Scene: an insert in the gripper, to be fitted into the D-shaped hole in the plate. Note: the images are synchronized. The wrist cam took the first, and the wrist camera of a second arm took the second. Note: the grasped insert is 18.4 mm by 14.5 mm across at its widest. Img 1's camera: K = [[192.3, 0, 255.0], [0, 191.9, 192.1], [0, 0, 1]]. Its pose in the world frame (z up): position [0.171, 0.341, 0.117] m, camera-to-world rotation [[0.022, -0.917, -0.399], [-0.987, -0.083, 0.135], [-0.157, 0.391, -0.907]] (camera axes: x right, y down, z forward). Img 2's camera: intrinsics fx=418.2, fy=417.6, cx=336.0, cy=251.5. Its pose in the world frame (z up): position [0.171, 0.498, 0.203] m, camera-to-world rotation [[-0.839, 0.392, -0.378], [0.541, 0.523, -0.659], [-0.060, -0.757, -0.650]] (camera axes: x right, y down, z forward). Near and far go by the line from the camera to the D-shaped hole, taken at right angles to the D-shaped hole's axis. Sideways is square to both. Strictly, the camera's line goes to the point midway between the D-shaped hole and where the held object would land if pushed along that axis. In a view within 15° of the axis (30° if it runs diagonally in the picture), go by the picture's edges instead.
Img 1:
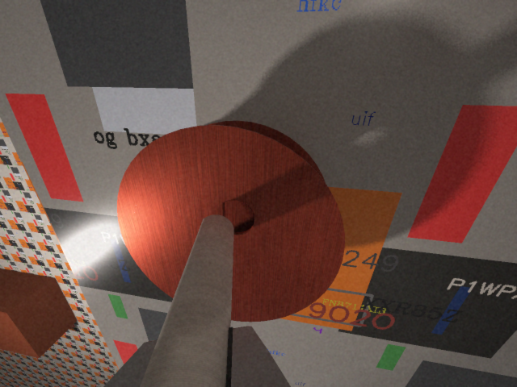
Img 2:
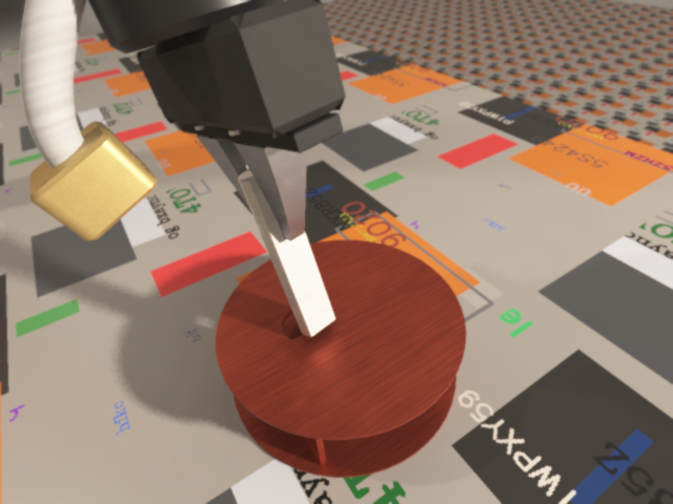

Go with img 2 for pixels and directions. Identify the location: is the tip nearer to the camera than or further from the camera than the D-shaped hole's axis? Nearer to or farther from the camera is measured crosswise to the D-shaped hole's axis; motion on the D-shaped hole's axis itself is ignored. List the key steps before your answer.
Img 2: tip at x=317, y=323, D-shaped hole at x=300, y=324
Img 1: tip at x=216, y=230, D-shaped hole at x=235, y=218
Let g be the gap along the axis, d the offset away from img 2's camera, and s the offset to the right in img 2
s ≈ 8.7 mm
In img 2 it looks -1.4 mm out along the axis: 0.65 g + 0.76 d - 0.02 s = -1.4
In img 1 it looks -6.0 mm across the axis (right is positive): 1.0 d + 0.01 s = -6.0
Solving: g = 5.2 mm, d = -6.1 mm
Answer: nearer
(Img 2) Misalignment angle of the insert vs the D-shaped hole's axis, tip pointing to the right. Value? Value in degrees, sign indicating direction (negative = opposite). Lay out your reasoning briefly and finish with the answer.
Tip at x=317, y=323
30 mm back along its center line: x=299, y=276
If it were straight, that would be at x=311, y=281
The difference has a component of 11.2 px to the left
At about 2.17 px/mm, that's 11.2 / 2.17 = 5.2 mm
Its tail end leans asin(5.2 / 30) = 10° that way, so its tip points to the right
Answer: 10
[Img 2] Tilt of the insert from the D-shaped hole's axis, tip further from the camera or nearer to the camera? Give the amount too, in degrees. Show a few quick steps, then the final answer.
Tip at x=317, y=323
30 mm back along its center line: x=299, y=276
If it were straight, that would be at x=311, y=281
The difference has a component of 8.4 px further from the camera
At about 1.49 px/mm, that's 8.4 / 1.49 = 5.6 mm
Its tail end leans asin(5.6 / 30) = 11° that way, so its tip points nearer to the camera
Answer: 11° nearer
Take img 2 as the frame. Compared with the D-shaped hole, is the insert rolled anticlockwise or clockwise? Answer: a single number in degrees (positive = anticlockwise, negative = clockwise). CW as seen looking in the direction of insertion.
7
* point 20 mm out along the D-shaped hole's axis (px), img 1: x=223, y=241
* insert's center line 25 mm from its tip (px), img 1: x=209, y=263
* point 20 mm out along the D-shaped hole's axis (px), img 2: x=296, y=297
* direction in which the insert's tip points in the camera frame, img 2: [0.26, 0.82, 0.50]
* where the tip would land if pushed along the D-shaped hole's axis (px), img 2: x=318, y=330
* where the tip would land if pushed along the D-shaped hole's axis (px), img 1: x=219, y=225
